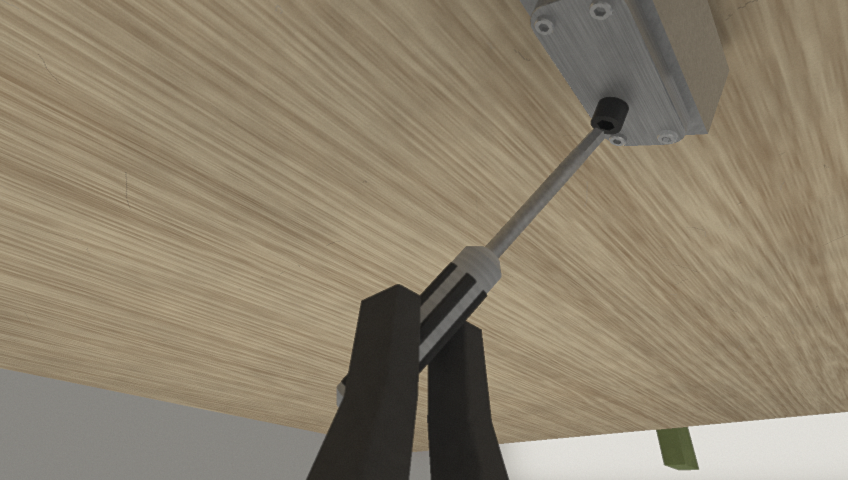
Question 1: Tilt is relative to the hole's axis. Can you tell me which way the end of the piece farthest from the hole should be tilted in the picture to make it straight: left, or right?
Right
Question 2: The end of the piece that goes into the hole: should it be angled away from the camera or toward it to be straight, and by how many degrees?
Toward the camera, 7°
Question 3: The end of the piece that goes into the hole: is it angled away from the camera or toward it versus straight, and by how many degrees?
Away from the camera, 7°
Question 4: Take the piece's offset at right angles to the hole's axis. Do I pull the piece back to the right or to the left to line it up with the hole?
right
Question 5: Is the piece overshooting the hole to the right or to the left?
left
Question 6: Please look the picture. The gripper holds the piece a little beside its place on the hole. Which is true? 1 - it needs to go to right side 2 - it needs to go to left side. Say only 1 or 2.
1
